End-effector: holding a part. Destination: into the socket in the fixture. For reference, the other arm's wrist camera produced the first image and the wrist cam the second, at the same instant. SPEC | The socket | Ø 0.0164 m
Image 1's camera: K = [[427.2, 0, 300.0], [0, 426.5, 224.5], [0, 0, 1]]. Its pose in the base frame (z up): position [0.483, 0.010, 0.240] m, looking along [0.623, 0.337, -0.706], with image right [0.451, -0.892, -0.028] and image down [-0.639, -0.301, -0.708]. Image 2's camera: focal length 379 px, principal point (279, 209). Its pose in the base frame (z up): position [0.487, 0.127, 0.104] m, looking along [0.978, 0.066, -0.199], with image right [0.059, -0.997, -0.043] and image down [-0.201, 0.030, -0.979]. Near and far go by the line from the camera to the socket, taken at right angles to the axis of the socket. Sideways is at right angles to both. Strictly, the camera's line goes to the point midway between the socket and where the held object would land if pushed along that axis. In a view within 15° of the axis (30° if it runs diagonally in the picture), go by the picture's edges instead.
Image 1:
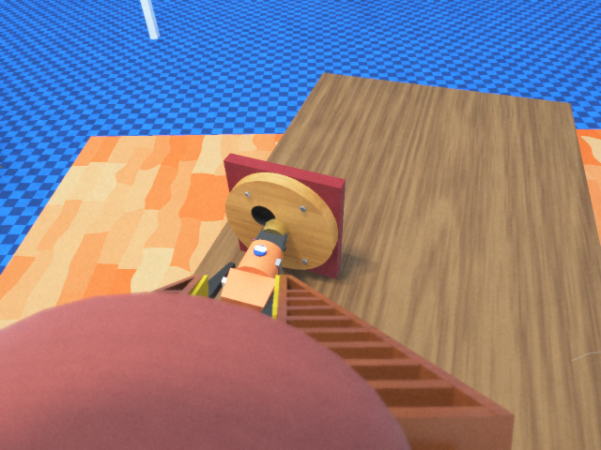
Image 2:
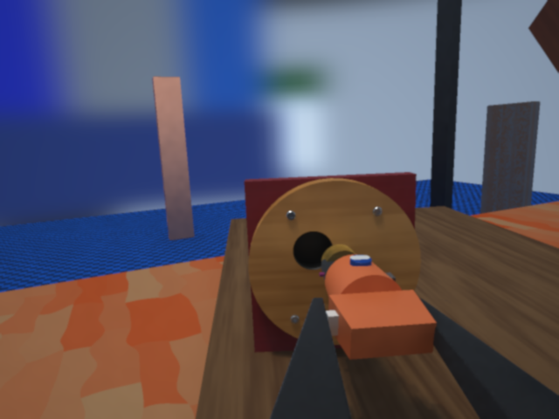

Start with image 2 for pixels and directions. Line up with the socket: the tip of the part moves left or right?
Left
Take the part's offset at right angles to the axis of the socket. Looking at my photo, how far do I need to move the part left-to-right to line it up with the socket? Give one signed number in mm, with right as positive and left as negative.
-8.1 mm
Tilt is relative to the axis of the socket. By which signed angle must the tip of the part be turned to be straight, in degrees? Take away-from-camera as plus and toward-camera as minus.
+6°
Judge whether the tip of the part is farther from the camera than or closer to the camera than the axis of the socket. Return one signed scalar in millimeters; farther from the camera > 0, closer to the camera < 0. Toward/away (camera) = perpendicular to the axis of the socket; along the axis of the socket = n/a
7.3
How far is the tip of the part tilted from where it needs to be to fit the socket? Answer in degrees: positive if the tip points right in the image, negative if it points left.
-4°
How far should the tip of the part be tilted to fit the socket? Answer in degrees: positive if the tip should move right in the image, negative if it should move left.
+4°
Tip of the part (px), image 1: (277, 225)
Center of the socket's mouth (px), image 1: (263, 216)
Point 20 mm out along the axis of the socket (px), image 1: (249, 237)
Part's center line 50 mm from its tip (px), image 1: (249, 291)
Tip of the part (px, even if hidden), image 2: (337, 258)
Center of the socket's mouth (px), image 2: (313, 250)
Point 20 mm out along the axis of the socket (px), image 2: (318, 266)
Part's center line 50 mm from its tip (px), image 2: (380, 321)
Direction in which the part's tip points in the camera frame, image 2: [-0.12, -0.26, 0.96]
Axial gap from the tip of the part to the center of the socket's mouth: 1.0 mm
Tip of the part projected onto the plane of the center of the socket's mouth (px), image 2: (336, 257)
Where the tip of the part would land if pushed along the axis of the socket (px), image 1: (278, 224)
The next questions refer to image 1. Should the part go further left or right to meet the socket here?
left
